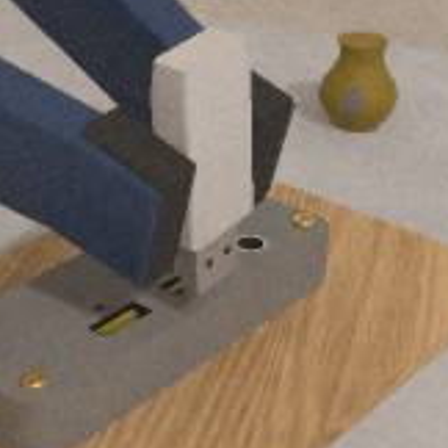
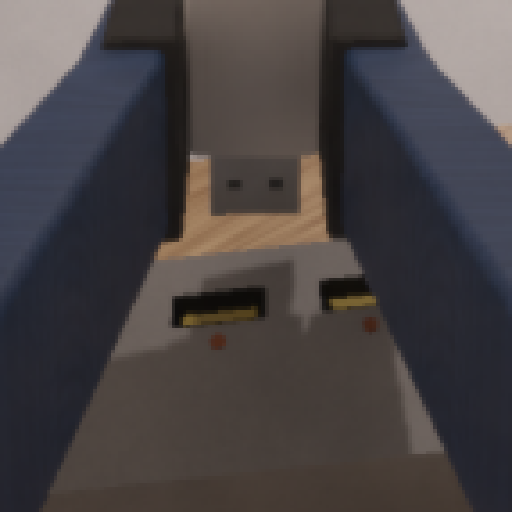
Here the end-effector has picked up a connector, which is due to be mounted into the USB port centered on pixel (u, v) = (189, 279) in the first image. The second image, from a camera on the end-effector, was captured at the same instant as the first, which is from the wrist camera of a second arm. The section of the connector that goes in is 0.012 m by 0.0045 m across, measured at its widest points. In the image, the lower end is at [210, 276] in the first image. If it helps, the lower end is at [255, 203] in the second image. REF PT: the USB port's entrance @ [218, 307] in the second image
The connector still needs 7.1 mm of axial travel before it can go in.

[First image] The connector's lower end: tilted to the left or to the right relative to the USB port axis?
right

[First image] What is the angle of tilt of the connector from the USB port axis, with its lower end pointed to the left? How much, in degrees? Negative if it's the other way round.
-3.5

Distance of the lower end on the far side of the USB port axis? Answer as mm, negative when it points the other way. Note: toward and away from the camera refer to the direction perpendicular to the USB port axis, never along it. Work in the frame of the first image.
-10.9

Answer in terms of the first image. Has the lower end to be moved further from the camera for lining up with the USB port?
yes

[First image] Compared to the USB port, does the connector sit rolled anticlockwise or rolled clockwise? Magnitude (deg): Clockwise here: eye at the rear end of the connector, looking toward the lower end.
0.0°

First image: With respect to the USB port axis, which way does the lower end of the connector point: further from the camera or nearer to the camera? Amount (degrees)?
further, 7.7°

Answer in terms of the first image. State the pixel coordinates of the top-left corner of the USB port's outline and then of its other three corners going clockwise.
[158, 287], [199, 263], [219, 271], [178, 296]

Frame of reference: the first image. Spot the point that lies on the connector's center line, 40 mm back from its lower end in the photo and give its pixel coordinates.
[201, 85]

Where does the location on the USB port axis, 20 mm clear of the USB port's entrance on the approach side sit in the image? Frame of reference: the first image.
[190, 187]

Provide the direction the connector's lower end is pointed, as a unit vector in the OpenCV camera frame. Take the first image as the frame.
[0.03, 0.78, 0.62]

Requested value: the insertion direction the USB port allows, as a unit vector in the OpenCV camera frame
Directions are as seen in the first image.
[-0.03, 0.86, 0.51]

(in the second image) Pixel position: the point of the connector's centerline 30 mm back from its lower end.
[254, 25]

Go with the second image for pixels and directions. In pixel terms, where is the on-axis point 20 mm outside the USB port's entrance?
[193, 199]

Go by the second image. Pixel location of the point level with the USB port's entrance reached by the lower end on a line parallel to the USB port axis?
[262, 240]

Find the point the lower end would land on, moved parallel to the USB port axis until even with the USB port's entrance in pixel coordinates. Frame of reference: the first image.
[209, 309]
